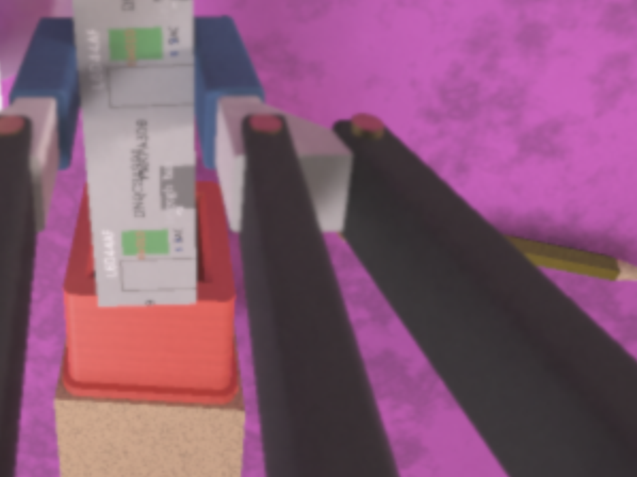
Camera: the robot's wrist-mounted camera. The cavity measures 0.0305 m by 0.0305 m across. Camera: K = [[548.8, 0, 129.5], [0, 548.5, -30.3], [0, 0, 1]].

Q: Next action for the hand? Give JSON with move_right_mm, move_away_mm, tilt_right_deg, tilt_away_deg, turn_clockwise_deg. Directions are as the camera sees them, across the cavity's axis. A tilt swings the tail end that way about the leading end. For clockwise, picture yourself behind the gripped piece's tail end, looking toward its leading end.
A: {"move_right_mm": 1.3, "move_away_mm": 19.0, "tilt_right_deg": 2, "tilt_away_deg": 0, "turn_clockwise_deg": 4}
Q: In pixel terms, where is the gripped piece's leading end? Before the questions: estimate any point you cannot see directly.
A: (146, 266)
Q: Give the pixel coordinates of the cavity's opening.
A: (150, 231)
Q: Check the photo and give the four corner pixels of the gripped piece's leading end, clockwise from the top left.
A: (105, 234), (185, 231), (193, 303), (100, 306)
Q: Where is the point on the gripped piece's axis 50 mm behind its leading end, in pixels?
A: (138, 99)
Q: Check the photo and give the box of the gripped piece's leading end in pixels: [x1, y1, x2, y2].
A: [100, 231, 193, 306]
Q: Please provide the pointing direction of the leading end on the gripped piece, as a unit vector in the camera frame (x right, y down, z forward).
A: [0.05, 0.95, 0.32]
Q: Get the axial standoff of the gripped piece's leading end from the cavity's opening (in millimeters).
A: 7 mm
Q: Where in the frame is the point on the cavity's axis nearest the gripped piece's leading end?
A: (150, 212)
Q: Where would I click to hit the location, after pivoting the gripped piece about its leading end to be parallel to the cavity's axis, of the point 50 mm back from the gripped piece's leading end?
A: (144, 99)
